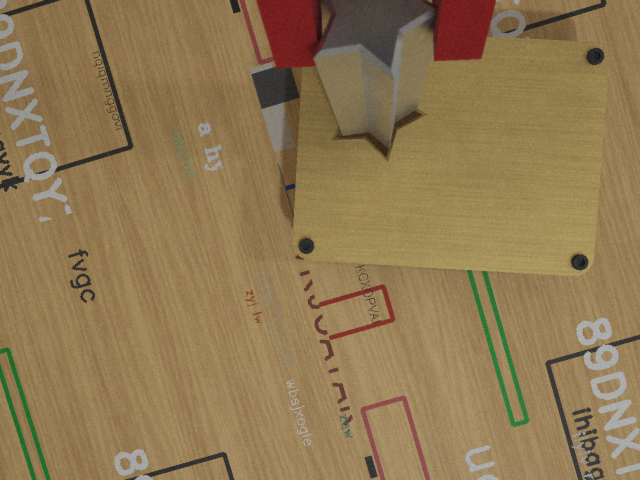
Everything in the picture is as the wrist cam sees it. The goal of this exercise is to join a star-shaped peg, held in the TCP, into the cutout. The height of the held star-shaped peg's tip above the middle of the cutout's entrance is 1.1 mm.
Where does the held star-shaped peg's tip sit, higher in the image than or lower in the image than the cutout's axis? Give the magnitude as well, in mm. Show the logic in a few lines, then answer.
Leading end at (375, 111), cutout at (374, 111)
Gap along the axis ≈ 1.1 mm
Pushed straight in, it lands at (375, 111)
Its miss has a component of 0.2 px up in the image
Scale that way ≈ 2.66 px/mm
Offset = 0.2 / 2.66 = 0.1 mm
So: higher, 0.1 mm
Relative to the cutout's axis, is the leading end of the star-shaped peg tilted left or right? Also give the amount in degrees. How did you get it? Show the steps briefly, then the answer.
Leading end at (375, 111)
50 mm back along its center line: (374, 79)
If it were straight, that would be at (384, 85)
The difference has a component of 10.7 px left
At about 3.32 px/mm, that's 10.7 / 3.32 = 3.2 mm
Its top leans asin(3.2 / 50) = 4° that way, so its leading end points right
So: right, 4°
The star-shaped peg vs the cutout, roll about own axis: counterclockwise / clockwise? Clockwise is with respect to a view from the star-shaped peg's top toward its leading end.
counterclockwise
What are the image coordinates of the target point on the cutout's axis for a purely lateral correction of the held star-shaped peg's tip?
(375, 111)
